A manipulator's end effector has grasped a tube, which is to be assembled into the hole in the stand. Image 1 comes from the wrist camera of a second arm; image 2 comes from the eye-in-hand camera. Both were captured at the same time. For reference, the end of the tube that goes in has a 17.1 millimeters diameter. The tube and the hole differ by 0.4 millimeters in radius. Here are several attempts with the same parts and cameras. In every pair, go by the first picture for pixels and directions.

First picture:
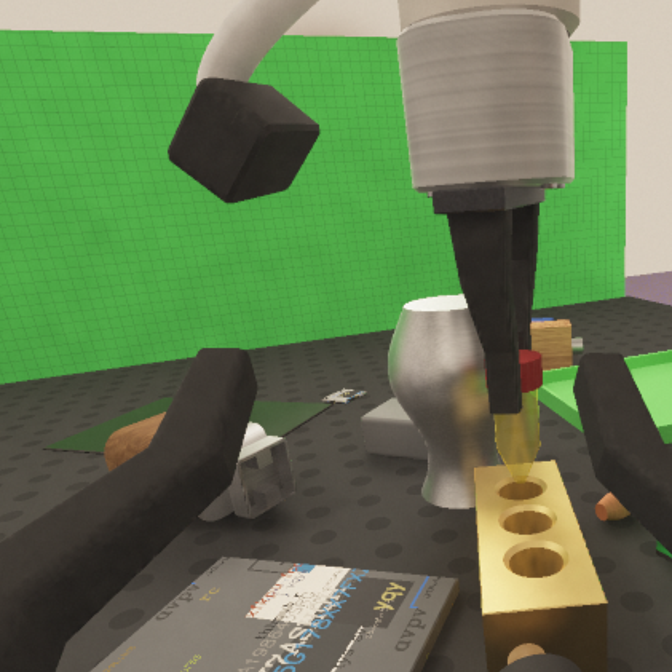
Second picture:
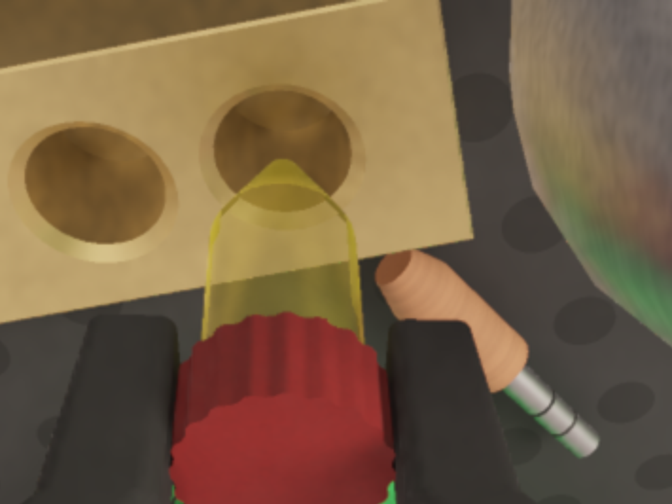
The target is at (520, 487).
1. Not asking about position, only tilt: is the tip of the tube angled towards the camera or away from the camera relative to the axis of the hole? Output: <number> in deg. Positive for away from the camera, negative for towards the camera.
0

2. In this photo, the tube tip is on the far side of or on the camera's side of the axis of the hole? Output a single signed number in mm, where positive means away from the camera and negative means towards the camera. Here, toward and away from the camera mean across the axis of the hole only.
0

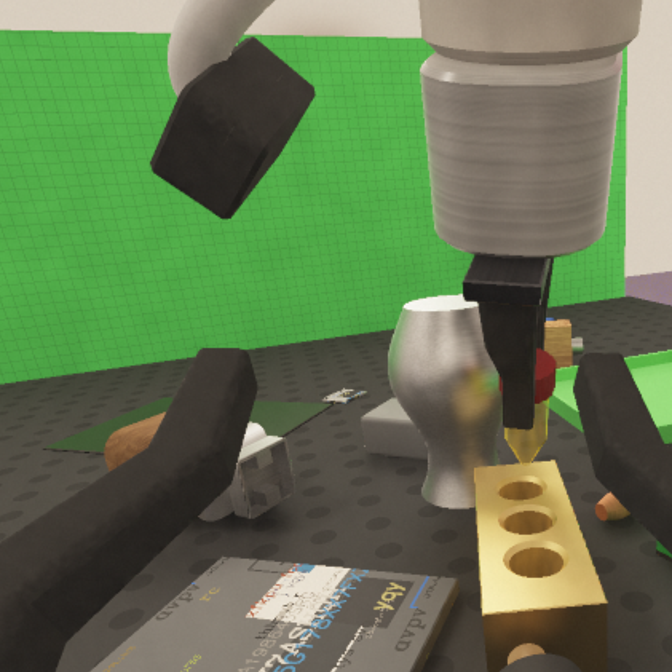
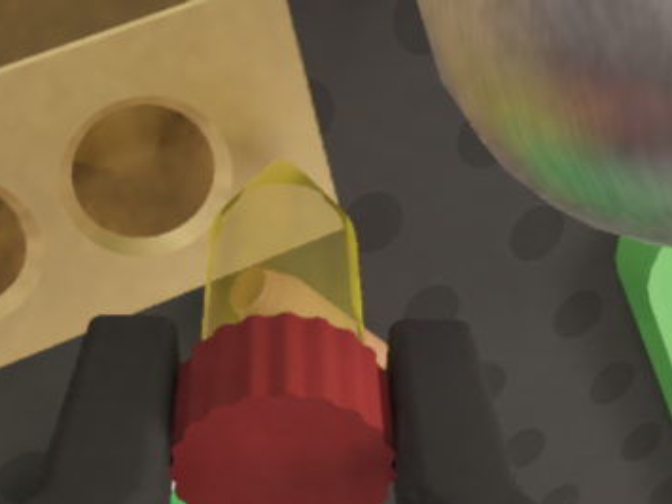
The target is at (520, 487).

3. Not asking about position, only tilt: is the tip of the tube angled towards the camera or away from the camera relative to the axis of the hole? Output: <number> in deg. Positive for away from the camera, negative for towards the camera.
20

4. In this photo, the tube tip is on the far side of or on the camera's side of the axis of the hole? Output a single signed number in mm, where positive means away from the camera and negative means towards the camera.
16

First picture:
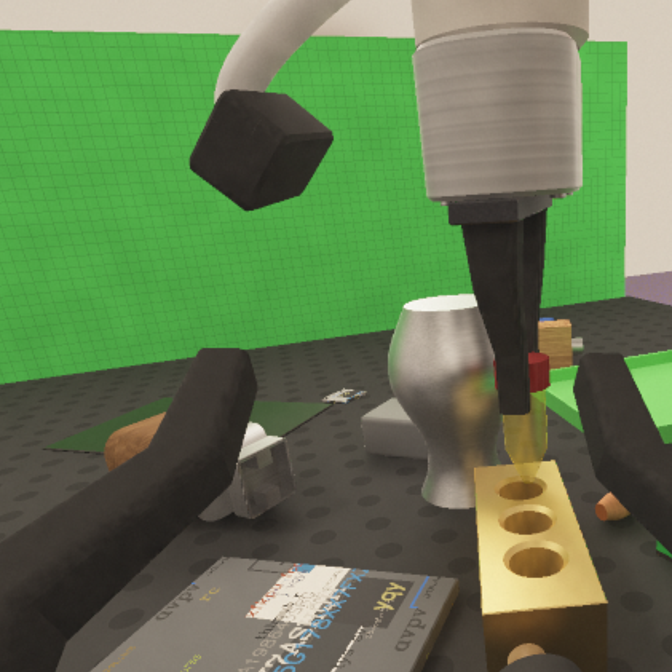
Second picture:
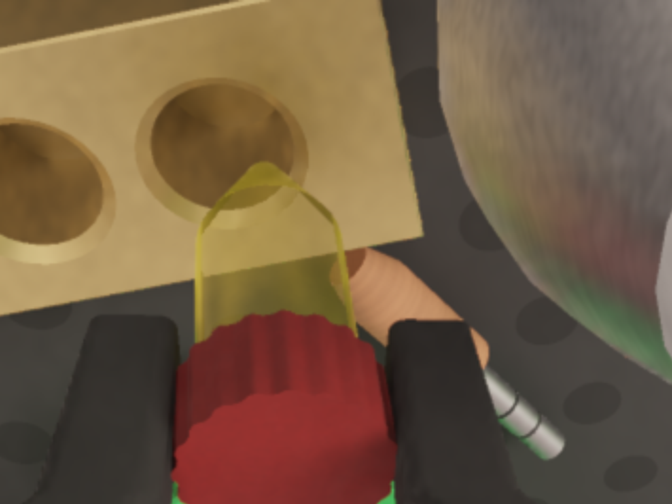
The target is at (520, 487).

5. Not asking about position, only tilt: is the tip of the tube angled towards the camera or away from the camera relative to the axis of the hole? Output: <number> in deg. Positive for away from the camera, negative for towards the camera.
-2

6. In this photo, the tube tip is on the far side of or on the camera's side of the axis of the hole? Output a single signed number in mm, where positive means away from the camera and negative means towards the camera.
5

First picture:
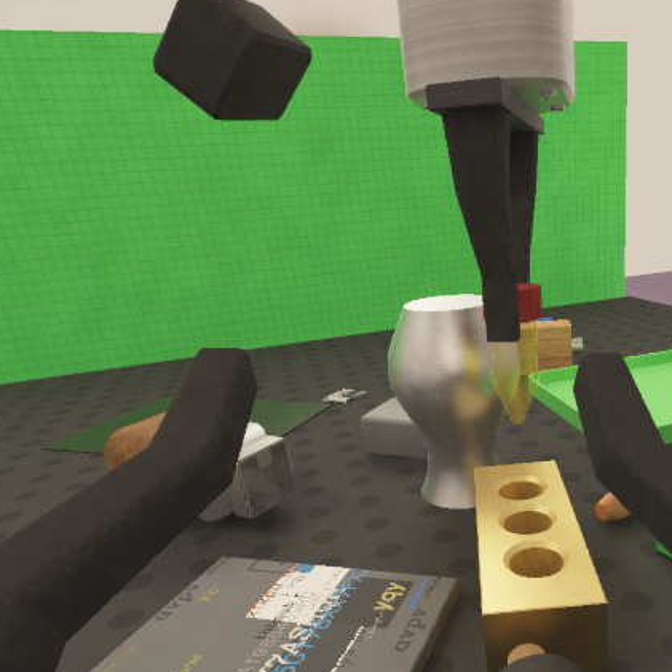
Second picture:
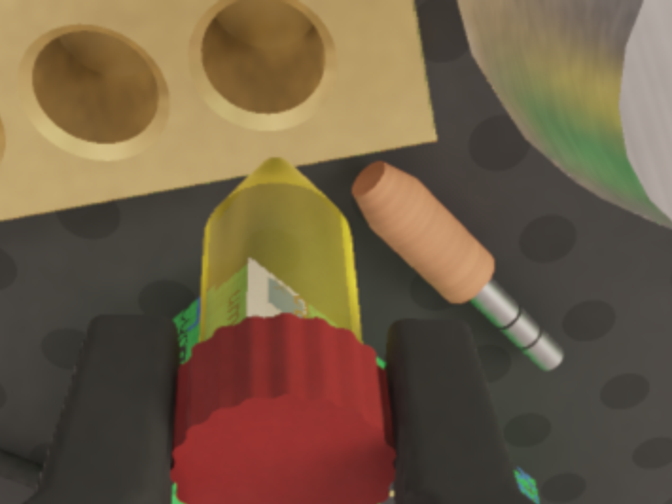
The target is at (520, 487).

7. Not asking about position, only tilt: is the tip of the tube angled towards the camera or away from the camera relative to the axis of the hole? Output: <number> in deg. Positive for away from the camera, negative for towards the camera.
-1

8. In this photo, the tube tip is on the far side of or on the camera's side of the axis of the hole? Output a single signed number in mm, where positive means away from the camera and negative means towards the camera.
2

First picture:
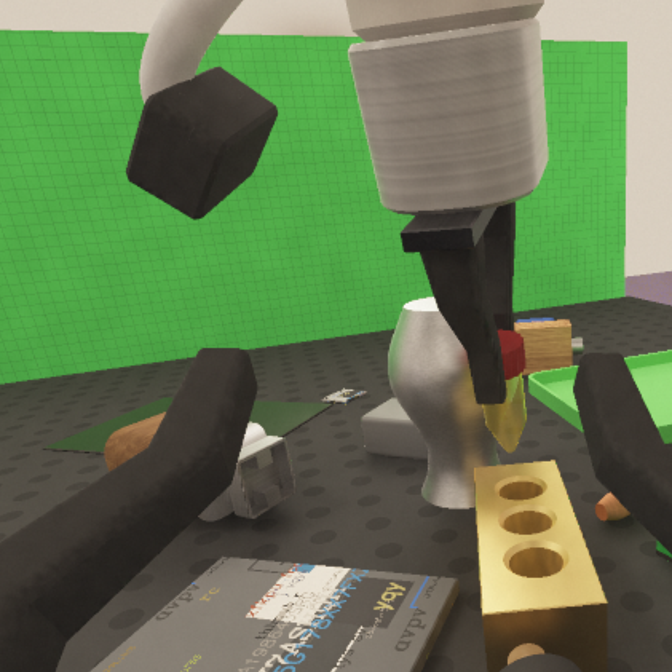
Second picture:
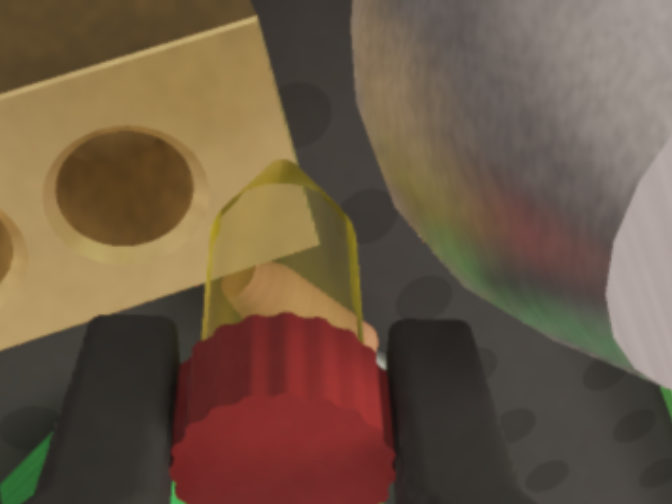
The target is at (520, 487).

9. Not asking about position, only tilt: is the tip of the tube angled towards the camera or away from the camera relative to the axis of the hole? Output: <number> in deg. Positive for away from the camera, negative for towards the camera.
13

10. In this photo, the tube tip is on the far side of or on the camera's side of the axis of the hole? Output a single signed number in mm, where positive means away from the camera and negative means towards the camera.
20

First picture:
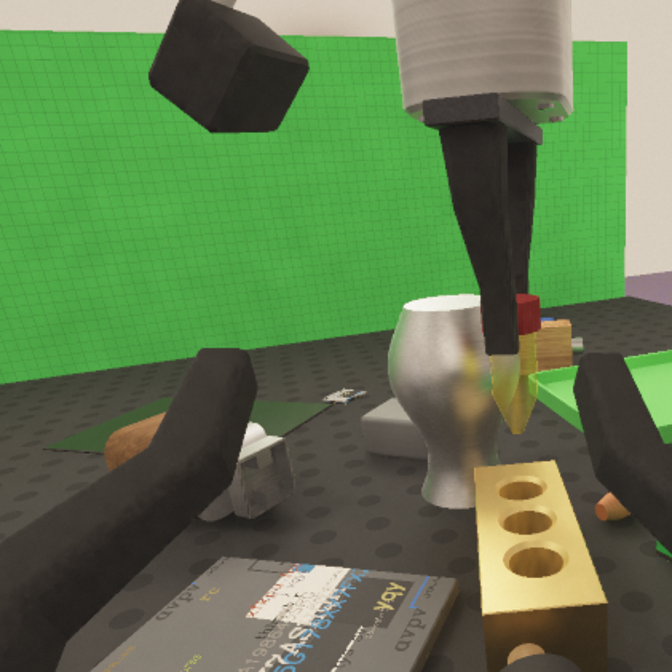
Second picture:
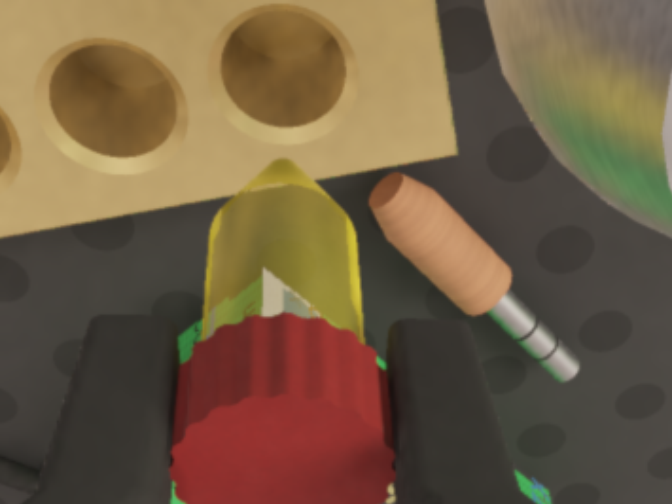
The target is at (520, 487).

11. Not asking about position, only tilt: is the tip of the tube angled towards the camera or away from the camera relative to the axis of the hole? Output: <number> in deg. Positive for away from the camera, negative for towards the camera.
0

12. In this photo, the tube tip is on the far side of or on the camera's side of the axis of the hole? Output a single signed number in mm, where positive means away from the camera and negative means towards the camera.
0
